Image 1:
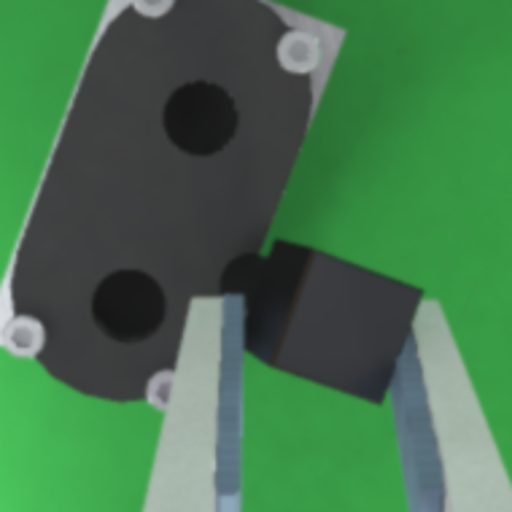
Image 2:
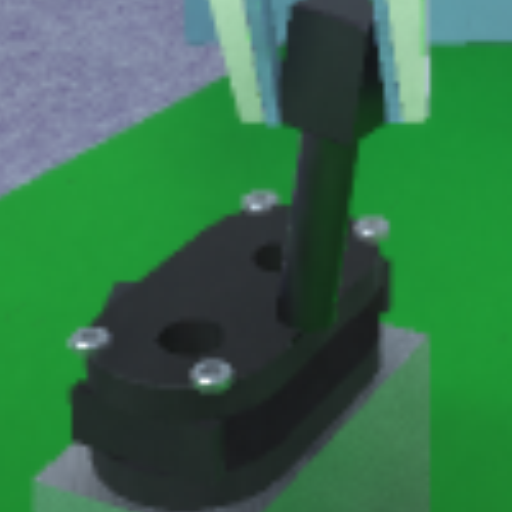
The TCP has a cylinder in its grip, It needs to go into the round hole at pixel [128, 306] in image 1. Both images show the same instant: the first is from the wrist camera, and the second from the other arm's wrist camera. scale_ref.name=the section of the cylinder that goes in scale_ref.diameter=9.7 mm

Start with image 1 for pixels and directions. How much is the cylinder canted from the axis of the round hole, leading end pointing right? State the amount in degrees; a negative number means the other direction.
-9
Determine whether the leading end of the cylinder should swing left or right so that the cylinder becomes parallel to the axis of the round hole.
right
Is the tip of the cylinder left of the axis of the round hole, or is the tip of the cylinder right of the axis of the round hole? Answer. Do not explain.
right
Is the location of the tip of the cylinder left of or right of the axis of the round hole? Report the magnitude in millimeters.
right, 18.3 mm
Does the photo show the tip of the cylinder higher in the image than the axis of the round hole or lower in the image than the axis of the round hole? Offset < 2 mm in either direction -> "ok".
higher
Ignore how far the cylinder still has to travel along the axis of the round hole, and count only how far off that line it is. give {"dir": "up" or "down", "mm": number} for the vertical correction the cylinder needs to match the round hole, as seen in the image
{"dir": "down", "mm": 3.4}
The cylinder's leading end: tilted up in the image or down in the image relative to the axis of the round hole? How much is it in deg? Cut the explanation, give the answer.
down, 2°
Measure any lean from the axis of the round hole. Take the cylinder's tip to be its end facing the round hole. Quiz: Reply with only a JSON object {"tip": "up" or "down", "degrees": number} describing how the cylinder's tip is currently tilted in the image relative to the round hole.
{"tip": "down", "degrees": 2}
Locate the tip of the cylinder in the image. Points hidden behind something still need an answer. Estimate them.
(251, 285)
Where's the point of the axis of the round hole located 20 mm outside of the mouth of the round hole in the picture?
(123, 327)
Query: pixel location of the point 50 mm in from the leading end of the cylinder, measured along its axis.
(337, 323)
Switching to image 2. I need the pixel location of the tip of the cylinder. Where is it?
(304, 316)
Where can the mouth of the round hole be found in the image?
(191, 337)
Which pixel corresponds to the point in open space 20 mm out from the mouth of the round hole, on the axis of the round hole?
(187, 225)
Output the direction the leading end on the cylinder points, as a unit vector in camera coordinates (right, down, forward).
[-0.14, 0.97, 0.21]
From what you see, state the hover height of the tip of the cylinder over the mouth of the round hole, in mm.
2.7 mm
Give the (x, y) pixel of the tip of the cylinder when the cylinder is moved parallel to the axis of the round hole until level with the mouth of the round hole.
(305, 331)
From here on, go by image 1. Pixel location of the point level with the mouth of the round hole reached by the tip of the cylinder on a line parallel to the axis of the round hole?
(250, 283)
